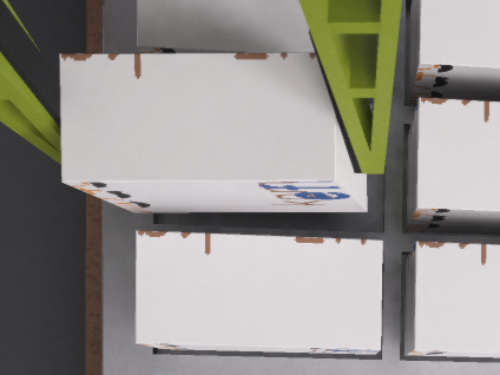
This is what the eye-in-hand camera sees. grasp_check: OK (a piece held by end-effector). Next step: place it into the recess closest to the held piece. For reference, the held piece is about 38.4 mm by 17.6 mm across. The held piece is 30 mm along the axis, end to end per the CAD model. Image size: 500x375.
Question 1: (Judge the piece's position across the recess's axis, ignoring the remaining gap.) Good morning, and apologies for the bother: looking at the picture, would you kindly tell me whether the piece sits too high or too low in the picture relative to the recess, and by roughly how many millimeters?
Too low, by 0.8 mm
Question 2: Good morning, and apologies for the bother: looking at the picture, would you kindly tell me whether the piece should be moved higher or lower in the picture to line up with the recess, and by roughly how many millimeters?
Higher, by 0.8 mm
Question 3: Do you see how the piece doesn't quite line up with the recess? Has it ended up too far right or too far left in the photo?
It's ended up too far left.
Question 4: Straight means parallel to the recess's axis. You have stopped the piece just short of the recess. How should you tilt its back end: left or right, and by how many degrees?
Right, 9.5°
